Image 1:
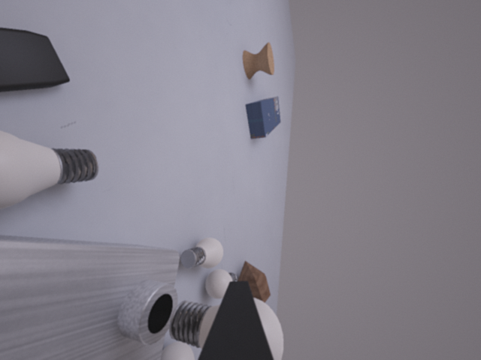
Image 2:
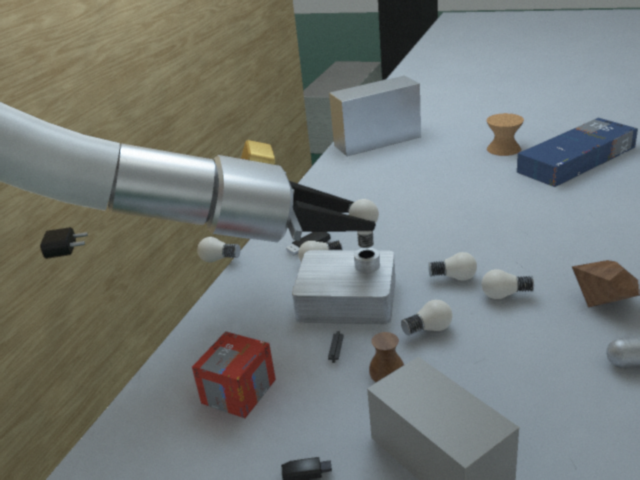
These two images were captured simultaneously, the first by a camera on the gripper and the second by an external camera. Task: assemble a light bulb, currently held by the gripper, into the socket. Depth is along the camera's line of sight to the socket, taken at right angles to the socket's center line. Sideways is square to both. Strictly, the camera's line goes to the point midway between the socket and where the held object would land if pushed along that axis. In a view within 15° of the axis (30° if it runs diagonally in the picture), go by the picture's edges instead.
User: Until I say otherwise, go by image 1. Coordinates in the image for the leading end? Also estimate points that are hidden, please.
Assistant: (179, 318)

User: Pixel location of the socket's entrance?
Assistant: (161, 312)

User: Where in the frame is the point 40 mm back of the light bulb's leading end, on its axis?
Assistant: (276, 345)

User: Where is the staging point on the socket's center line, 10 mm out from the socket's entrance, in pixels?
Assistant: (180, 318)

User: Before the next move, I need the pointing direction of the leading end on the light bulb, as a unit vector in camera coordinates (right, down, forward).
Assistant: [-0.93, 0.03, 0.37]

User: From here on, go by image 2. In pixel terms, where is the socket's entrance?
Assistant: (366, 254)

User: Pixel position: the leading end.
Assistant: (366, 244)

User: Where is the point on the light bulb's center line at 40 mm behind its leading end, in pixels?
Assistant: (363, 203)

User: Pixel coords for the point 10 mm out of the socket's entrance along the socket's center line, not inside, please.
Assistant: (365, 244)

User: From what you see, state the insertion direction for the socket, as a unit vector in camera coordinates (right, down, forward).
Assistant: [0.10, 0.86, 0.50]

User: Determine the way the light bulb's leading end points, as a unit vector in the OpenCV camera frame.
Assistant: [0.10, 0.86, 0.50]

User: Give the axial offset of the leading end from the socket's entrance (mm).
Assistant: 9.8 mm

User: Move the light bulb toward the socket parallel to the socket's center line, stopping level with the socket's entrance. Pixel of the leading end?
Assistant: (366, 254)

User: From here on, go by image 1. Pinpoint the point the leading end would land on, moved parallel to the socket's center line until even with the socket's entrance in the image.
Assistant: (161, 313)

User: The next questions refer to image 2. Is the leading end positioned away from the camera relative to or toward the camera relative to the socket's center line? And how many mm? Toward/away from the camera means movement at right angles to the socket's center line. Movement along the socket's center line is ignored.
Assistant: Toward, 0.3 mm
